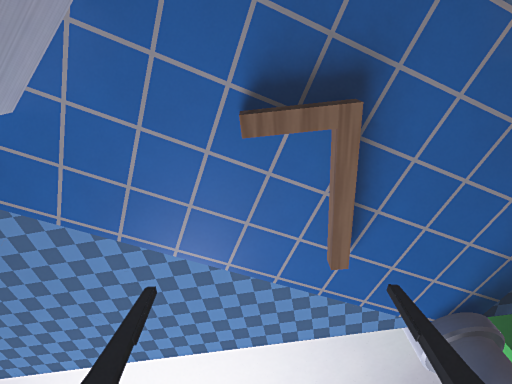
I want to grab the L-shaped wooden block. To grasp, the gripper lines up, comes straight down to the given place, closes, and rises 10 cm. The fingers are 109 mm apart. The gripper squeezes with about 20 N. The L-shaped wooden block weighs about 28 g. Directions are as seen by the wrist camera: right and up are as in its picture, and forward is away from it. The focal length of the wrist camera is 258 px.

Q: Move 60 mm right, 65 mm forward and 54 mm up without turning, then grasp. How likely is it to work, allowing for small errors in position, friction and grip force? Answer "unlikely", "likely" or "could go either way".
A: unlikely

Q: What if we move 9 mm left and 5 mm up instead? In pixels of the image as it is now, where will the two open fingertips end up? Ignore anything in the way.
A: (138, 278) and (368, 276)

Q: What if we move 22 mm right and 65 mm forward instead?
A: (222, 255) and (372, 254)

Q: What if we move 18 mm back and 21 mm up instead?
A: (139, 253) and (409, 251)
